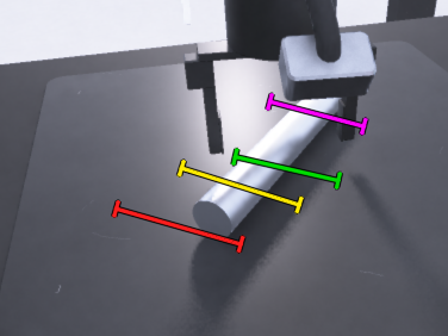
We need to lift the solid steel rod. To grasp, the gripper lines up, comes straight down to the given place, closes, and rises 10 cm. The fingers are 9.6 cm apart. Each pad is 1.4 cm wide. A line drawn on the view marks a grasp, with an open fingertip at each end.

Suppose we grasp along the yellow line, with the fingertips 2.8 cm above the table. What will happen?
It slips out as the fingers close.
